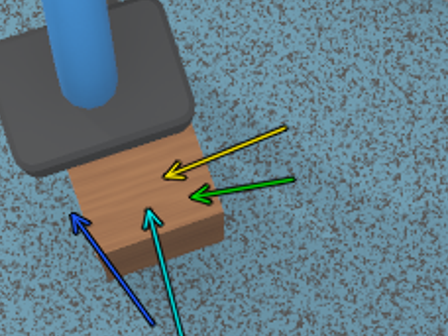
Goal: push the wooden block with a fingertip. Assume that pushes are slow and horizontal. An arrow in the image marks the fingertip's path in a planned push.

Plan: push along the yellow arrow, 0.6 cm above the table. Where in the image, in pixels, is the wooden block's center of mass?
[144, 192]

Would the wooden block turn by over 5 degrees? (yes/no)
yes
